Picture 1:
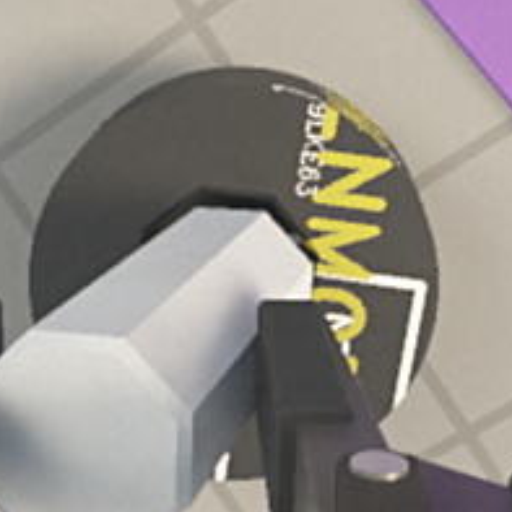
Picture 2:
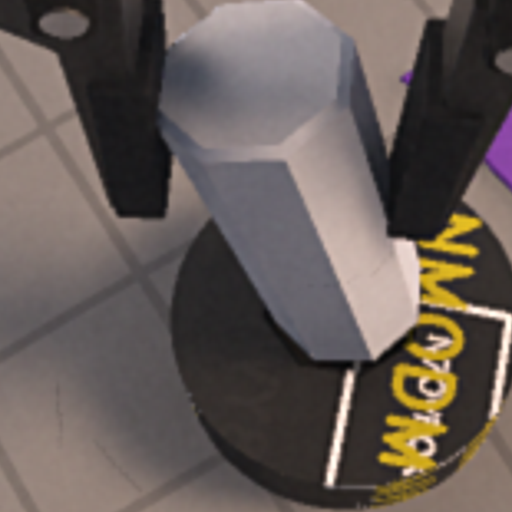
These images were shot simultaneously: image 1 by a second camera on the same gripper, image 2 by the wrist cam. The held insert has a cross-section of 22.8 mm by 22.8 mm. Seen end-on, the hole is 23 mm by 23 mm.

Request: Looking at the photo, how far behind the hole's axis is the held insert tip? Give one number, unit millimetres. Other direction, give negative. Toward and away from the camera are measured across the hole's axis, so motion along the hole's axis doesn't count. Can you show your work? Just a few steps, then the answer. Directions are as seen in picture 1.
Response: Picture 1: leading end at (230, 289), hole at (225, 276)
Picture 2: leading end at (349, 297), hole at (343, 301)
Let g be the gap along the axis, d the offset away from picture 1's camera, and s the offset to the right in picture 1
s ≈ 1.0 mm
In picture 1 it looks 1.6 mm out along the axis: 0.27 g + 0.96 d - 0.01 s = 1.6
In picture 2 it looks 0.7 mm out along the axis: 0.37 g - 0.91 d - 0.2 s = 0.7
Solving: g = 3.9 mm, d = 0.6 mm
Answer: +0.6

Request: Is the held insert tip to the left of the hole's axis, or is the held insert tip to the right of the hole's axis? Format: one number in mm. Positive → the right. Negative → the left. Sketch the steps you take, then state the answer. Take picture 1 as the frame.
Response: Leading end at (230, 289), hole at (225, 276)
Gap along the axis ≈ 3.9 mm
Pushed straight in, it lands at (232, 282)
Its miss has a component of 7.4 px to the right
Scale that way ≈ 7.09 px/mm
Offset = 7.4 / 7.09 = 1.0 mm
Answer: +1.0

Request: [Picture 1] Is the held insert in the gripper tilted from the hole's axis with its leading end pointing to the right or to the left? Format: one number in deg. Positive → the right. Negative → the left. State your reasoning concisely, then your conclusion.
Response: Leading end at (230, 289)
50 mm back along its center line: (121, 402)
If it were straight, that would be at (205, 420)
The difference has a component of 86.6 px to the left
At about 9.49 px/mm, that's 86.6 / 9.49 = 9.1 mm
Its back end leans asin(9.1 / 50) = 10° that way, so its leading end points to the right
Answer: +10
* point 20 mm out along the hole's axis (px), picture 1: (216, 318)
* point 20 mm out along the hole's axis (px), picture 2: (344, 252)
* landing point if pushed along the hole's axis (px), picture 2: (349, 305)

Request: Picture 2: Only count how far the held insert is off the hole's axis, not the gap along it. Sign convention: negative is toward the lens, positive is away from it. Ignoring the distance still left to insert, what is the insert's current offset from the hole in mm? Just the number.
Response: -0.8

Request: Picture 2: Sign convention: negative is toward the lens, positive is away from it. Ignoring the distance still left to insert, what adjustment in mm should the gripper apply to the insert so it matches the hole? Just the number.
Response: 0.8
